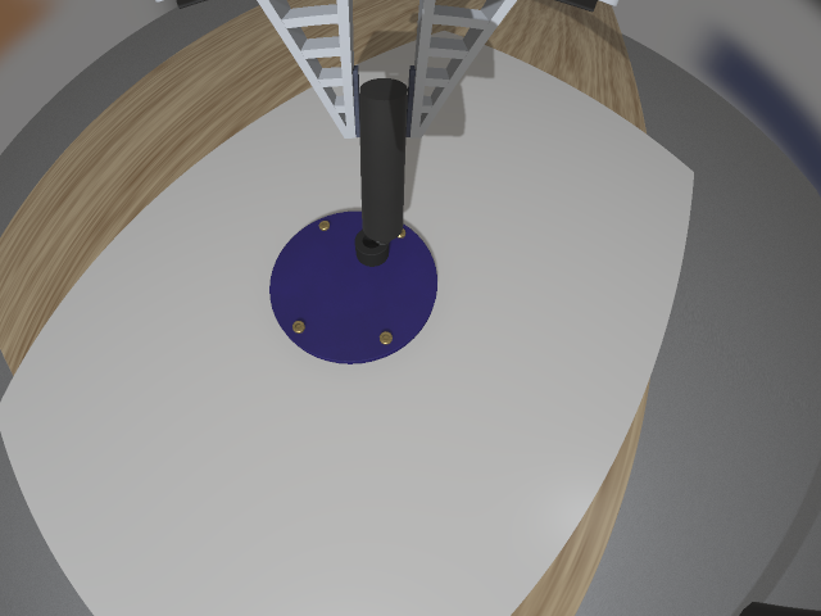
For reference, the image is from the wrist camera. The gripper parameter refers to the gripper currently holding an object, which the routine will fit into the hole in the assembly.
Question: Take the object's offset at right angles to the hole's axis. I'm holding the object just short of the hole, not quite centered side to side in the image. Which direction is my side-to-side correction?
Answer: Leftward.

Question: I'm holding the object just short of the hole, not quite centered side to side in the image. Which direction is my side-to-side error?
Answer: Rightward.

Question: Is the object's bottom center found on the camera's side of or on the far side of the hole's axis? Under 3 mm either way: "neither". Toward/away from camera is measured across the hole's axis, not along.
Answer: neither

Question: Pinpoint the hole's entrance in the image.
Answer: [371, 240]

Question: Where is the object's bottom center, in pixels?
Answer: [382, 238]

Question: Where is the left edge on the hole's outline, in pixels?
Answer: [362, 240]

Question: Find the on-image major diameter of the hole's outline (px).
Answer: 19 px

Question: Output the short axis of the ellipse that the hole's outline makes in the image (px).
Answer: 15 px

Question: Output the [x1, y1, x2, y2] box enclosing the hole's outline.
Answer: [362, 232, 381, 248]

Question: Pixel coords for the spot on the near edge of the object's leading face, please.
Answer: [383, 245]

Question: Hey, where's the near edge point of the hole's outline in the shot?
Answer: [372, 248]

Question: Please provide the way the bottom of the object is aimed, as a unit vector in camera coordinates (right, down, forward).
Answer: [-0.07, 0.40, 0.92]

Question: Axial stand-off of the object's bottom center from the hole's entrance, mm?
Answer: 1.2 mm

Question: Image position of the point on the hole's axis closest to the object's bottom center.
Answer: [371, 239]

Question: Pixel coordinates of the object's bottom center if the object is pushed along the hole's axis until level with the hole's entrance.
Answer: [382, 239]
